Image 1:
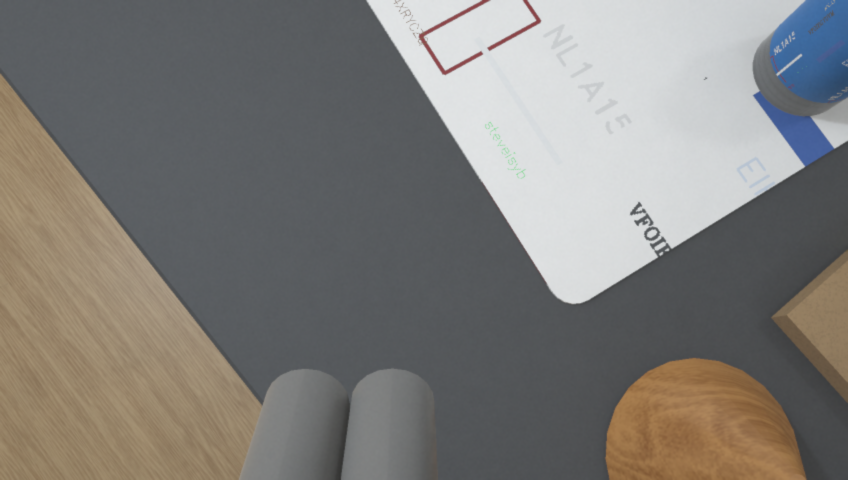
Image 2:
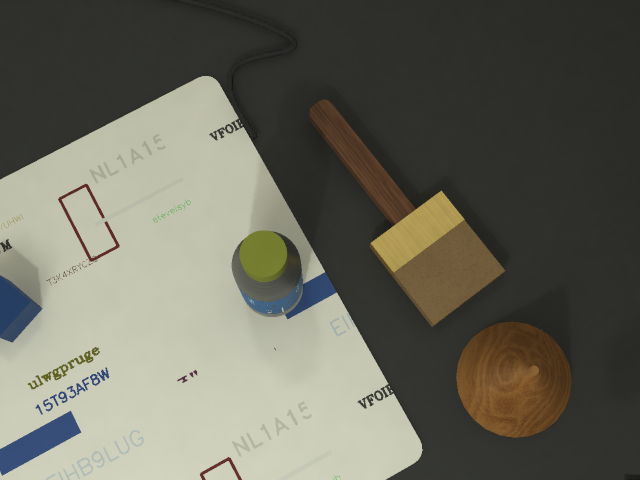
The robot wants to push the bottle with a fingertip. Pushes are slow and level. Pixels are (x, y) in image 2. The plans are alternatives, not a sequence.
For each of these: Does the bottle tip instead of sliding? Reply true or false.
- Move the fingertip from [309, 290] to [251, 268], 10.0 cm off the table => true
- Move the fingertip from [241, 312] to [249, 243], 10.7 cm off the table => true
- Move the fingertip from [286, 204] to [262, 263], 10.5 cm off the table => true
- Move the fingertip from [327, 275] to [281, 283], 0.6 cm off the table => false
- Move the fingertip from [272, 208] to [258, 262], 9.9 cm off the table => true
